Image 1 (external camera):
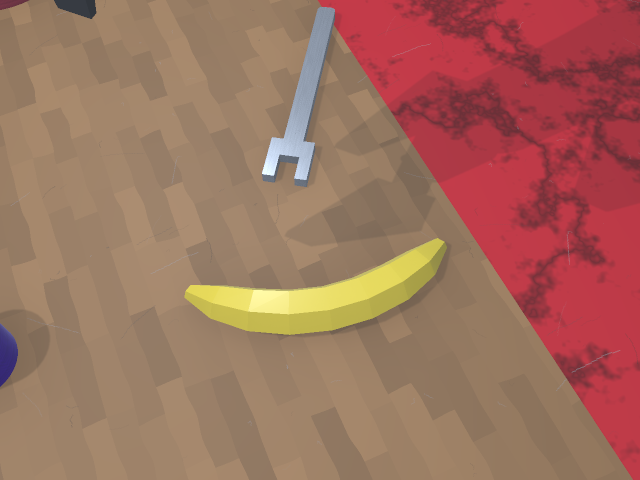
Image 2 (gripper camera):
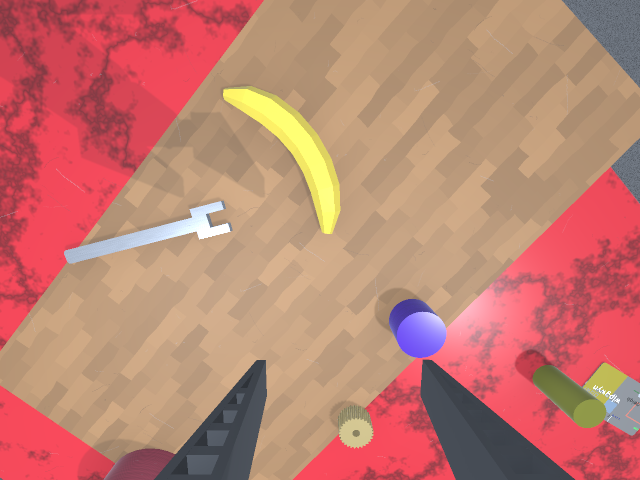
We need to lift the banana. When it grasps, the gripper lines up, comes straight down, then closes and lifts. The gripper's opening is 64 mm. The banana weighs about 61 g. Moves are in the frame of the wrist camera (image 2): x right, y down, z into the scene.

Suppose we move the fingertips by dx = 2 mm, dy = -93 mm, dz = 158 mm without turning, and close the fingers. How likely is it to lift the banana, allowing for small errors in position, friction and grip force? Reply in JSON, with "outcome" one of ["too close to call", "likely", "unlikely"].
{"outcome": "likely"}

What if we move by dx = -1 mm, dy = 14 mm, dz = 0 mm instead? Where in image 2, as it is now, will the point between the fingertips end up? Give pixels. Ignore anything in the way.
(340, 411)

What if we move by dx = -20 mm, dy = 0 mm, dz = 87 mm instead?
(305, 321)

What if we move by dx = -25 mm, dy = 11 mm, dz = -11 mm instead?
(278, 421)

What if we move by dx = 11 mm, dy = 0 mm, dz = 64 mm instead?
(353, 331)
